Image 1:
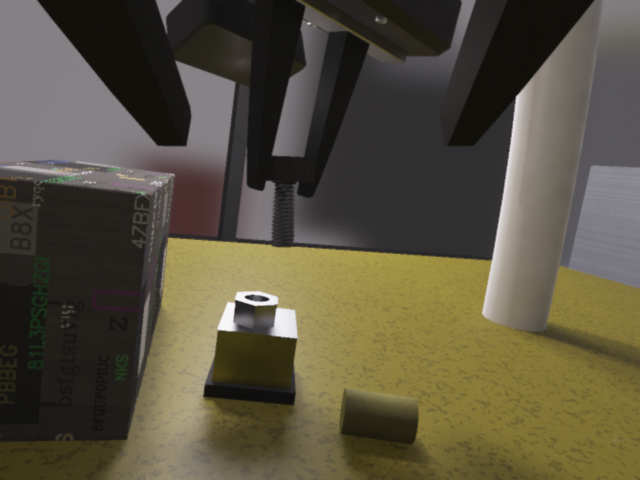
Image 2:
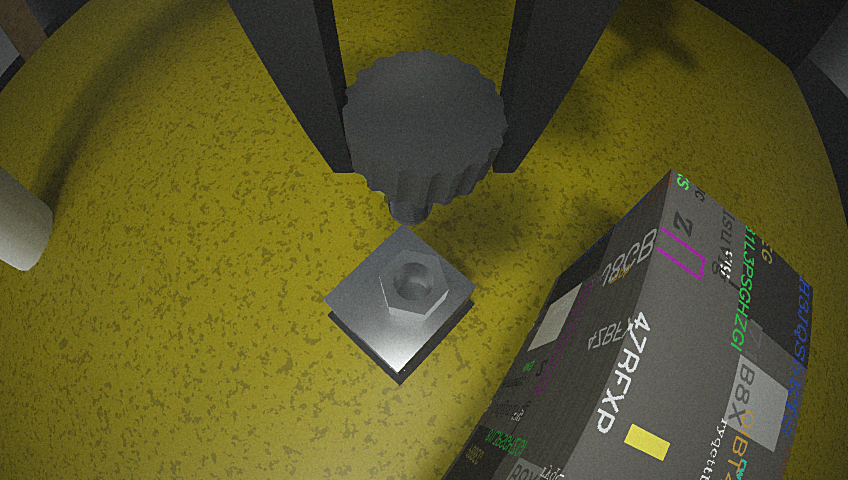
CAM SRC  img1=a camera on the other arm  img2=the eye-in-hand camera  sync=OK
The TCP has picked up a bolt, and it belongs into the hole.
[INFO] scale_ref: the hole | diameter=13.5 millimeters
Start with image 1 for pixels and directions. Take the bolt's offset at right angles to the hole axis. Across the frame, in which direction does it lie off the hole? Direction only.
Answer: right
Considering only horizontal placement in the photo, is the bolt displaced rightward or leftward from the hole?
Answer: It's displaced rightward.
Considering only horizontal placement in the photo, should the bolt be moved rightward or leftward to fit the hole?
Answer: It should be moved leftward.
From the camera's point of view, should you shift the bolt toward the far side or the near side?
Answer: The far side
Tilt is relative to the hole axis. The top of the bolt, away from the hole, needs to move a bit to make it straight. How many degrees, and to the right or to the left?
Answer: 6.1° to the right
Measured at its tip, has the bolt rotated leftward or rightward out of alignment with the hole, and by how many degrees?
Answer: Rightward, 6.1°
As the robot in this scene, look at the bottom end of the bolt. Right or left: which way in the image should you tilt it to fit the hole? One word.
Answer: left
